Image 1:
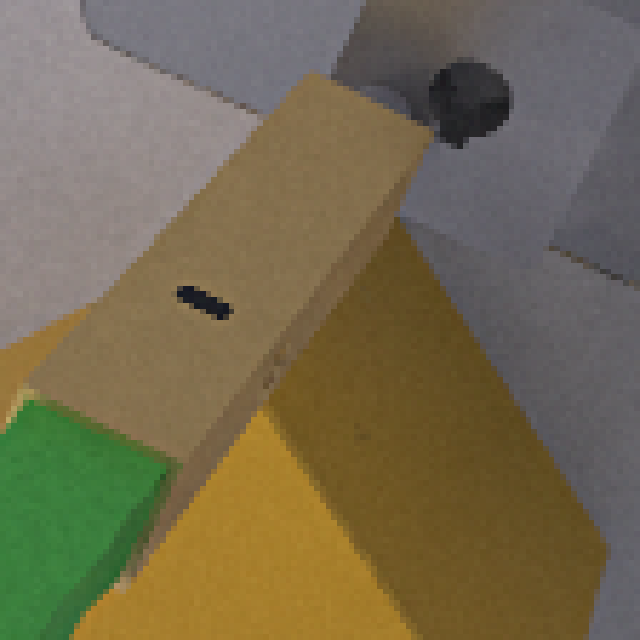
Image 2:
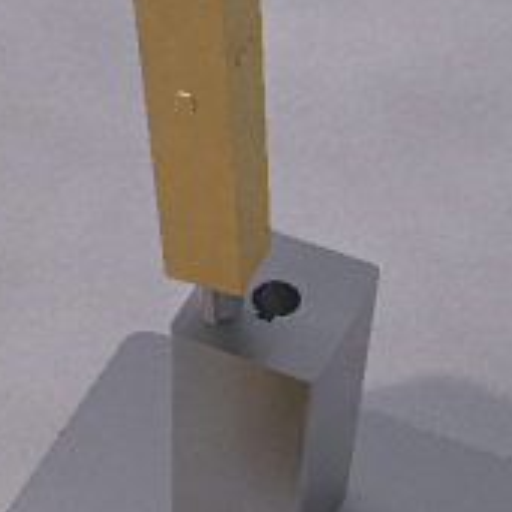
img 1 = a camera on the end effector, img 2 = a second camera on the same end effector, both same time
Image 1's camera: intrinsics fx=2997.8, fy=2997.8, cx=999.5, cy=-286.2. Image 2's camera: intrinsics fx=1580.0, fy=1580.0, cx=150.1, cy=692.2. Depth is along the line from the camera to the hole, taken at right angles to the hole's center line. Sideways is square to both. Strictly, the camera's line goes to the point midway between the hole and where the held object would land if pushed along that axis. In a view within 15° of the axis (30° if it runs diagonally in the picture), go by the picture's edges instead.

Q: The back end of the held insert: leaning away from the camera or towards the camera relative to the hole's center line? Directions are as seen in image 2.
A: Away
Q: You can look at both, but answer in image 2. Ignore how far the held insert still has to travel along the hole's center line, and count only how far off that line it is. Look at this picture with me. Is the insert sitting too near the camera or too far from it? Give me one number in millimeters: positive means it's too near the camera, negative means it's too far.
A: +1.2 mm
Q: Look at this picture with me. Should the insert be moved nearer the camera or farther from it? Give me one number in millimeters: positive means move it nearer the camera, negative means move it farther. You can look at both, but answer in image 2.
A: -1.2 mm
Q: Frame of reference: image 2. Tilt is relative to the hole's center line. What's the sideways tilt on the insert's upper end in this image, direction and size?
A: Left, 5°
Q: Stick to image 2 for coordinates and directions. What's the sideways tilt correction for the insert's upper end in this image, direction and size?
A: Right, 5°
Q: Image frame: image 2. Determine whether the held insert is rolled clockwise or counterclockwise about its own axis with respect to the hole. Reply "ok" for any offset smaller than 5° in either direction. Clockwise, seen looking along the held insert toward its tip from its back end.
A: ok
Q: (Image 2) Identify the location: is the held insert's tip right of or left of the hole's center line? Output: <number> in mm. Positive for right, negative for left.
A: -4.5
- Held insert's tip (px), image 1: (377, 118)
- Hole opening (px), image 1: (470, 99)
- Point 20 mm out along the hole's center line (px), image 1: (384, 282)
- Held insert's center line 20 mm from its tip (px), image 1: (238, 287)
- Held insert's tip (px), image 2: (221, 304)
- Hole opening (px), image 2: (276, 298)
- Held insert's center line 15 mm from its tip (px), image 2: (210, 155)
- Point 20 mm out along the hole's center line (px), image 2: (291, 99)
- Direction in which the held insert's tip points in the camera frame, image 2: [0.10, 0.54, 0.84]
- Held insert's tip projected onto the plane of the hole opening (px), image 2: (221, 307)
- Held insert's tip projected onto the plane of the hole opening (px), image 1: (378, 116)
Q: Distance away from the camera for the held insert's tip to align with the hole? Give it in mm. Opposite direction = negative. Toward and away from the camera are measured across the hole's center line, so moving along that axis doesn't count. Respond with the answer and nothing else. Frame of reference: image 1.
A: -2.9
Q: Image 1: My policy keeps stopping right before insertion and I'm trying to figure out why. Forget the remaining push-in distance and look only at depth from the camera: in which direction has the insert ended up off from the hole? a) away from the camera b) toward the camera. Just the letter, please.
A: a
